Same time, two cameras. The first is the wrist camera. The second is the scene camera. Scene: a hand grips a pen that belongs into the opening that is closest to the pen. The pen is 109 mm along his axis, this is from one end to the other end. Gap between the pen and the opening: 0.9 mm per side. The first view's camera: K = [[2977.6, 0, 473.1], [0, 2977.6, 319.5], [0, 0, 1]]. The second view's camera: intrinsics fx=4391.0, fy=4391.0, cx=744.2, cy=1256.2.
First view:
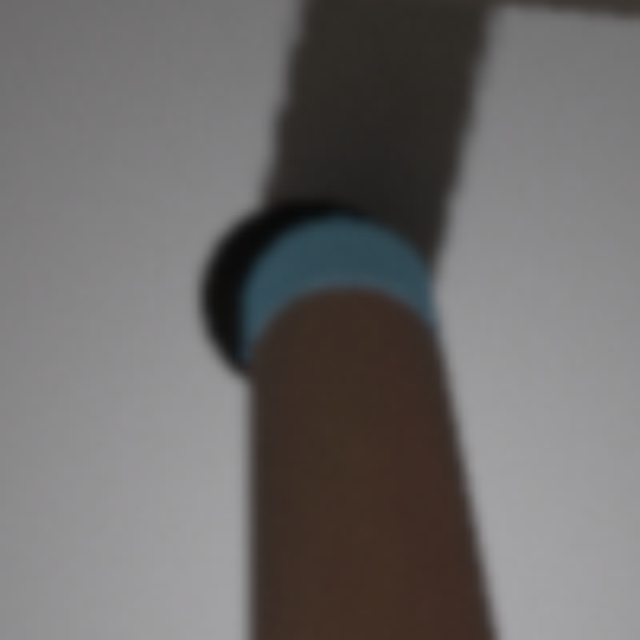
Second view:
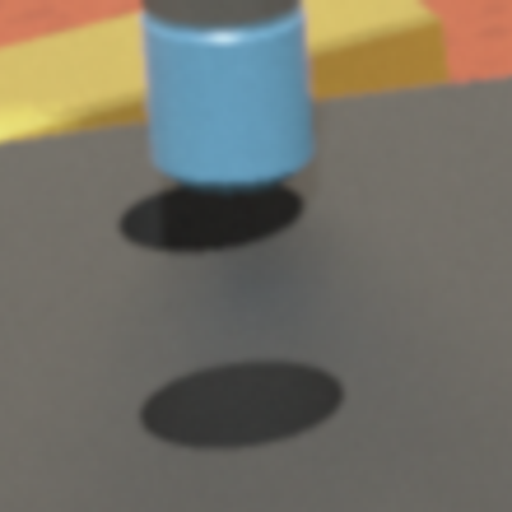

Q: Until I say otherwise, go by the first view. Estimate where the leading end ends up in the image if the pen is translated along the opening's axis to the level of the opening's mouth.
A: (342, 290)
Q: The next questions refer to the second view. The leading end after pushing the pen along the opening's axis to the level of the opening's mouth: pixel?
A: (239, 206)
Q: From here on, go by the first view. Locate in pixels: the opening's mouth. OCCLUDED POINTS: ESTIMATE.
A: (307, 301)
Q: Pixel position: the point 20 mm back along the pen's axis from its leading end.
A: (354, 448)
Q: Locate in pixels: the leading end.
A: (340, 306)
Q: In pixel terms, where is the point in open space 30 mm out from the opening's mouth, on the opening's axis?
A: (272, 525)
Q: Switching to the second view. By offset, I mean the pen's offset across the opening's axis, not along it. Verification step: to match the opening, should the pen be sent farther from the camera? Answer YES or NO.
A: NO
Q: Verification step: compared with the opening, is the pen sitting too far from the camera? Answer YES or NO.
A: YES
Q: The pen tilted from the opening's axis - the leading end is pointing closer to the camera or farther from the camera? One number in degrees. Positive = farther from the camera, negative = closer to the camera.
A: -1
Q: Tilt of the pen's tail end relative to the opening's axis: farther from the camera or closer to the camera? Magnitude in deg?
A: 1° farther
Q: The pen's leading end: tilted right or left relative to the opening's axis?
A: Left
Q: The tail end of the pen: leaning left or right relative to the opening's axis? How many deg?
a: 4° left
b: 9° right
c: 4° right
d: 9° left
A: c
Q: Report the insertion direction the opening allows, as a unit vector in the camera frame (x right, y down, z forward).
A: [0.07, 0.81, 0.58]
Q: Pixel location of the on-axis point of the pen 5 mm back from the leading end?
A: (228, 91)
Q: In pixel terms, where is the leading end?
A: (233, 168)
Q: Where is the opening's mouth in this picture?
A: (211, 215)
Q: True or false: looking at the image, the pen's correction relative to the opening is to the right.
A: False
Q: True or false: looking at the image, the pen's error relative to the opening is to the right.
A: True
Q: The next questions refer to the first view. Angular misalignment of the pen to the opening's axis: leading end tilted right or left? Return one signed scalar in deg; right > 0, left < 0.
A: -4
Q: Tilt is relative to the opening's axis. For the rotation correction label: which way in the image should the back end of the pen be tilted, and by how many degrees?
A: Left, 4°
